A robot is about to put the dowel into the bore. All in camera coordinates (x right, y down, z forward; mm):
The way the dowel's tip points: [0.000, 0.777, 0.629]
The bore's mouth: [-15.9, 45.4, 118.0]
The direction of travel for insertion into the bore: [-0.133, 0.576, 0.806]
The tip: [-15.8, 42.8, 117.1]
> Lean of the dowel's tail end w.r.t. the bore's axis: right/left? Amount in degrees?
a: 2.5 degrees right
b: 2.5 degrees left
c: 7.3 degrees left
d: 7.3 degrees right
c

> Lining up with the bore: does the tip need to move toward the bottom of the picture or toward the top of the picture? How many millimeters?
1.6 mm down

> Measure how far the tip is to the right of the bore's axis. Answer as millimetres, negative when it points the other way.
-0.2

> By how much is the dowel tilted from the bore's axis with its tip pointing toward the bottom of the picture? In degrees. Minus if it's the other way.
15.4
